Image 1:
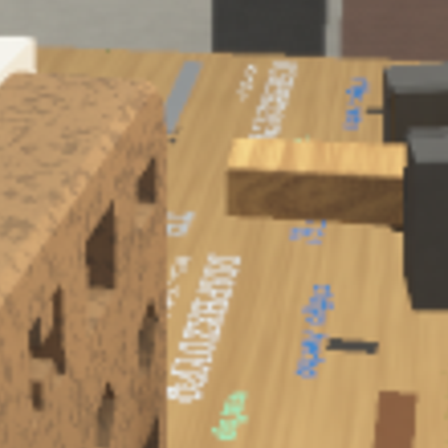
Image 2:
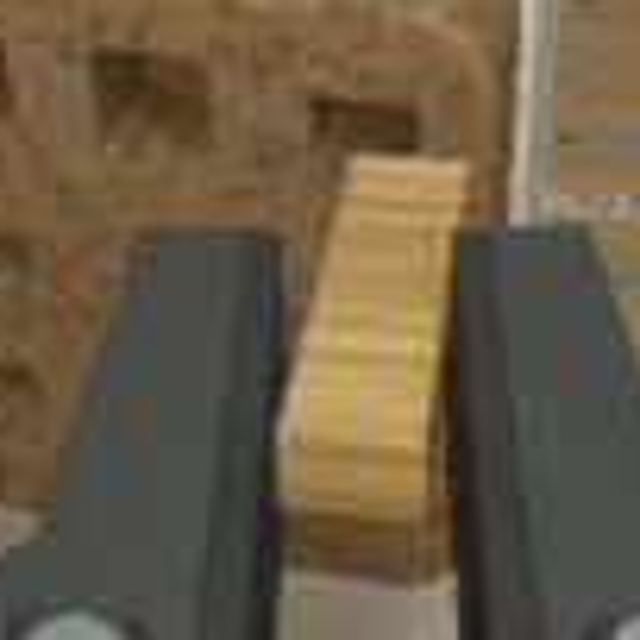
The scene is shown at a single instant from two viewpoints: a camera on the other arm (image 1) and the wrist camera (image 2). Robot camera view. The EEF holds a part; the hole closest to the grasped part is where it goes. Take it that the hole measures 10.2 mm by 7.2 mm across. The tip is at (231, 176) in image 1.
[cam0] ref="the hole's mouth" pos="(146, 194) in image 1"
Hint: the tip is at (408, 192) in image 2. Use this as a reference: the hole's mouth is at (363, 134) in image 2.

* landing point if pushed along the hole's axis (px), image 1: (157, 169)

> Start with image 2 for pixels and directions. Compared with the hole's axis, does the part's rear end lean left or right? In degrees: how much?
right, 5 deg

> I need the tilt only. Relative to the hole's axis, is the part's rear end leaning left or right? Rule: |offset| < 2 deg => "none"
right
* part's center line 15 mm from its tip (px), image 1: (354, 182)
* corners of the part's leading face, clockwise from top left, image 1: (236, 135), (235, 185), (226, 218), (227, 166)

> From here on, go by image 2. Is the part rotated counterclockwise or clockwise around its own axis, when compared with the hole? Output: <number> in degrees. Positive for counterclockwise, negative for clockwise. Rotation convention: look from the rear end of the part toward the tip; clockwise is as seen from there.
1
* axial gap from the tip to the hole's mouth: 9.4 mm

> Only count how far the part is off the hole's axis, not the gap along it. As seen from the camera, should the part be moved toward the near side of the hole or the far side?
far
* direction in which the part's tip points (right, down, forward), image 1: [-0.96, -0.06, 0.26]
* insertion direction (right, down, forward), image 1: [-0.94, -0.09, 0.34]
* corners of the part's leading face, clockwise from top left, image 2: (349, 153), (469, 161), (466, 229), (351, 221)

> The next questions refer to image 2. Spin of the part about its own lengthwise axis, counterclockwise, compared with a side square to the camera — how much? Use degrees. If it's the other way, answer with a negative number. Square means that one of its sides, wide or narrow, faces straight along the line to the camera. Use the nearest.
9
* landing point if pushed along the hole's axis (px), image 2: (429, 135)
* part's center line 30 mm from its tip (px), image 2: (358, 436)
